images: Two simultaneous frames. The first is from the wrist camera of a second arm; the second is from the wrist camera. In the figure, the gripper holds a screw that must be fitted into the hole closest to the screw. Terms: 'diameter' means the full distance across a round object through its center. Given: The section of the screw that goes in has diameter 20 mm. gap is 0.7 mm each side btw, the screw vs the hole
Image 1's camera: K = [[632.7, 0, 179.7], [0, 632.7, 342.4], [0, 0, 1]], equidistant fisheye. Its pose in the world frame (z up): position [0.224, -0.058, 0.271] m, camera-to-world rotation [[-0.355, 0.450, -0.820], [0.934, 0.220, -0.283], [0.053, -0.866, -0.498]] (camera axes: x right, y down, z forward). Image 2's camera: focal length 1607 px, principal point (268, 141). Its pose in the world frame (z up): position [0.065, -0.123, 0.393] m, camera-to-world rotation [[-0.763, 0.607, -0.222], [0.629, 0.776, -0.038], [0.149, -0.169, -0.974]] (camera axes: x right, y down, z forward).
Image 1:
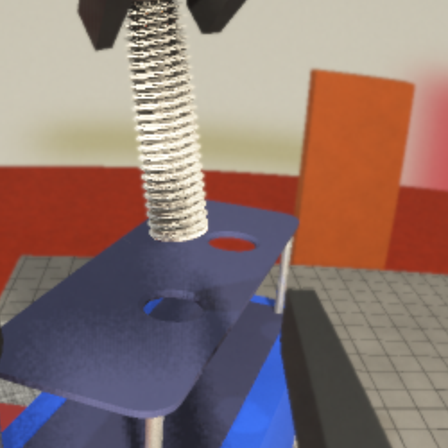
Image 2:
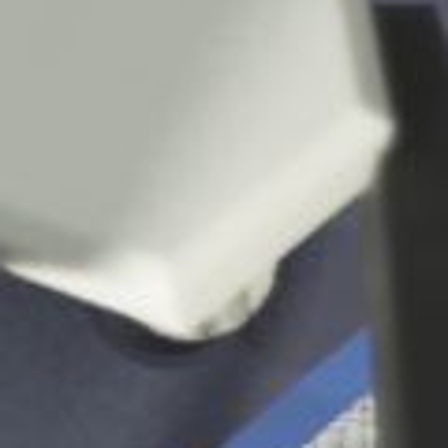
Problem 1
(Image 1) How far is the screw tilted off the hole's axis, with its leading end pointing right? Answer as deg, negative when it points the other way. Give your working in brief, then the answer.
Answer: Leading end at (179, 231)
50 mm back along its center line: (161, 81)
If it were straight, that would be at (187, 80)
The difference has a component of 26.1 px left
At about 3.28 px/mm, that's 26.1 / 3.28 = 8.0 mm
Its back end leans asin(8.0 / 50) = 9° that way, so its leading end points right
So: 9

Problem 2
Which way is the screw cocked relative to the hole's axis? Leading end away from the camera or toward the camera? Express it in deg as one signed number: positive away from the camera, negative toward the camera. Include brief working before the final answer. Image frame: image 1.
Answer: If it were straight, the screw would be seen about 70° from end-on
It's seen about 69° from end-on
Its back end leans 70 - 69 = 1° toward the camera, so its leading end points away from the camera
So: 1
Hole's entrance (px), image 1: (174, 305)
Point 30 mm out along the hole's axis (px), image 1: (178, 223)
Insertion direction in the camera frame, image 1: [-0.05, 0.87, 0.50]
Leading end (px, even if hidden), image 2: (194, 259)
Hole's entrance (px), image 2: (171, 277)
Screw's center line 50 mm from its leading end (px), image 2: (169, 172)
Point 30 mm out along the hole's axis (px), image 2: (194, 255)
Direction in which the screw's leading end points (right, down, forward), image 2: [0.00, 0.23, 0.97]
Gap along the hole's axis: 27.3 mm
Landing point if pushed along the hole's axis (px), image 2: (173, 279)
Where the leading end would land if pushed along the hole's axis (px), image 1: (175, 305)

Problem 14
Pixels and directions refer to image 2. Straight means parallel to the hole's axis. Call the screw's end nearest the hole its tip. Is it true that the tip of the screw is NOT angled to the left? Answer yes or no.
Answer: yes

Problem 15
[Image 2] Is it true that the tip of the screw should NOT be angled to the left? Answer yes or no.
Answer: no
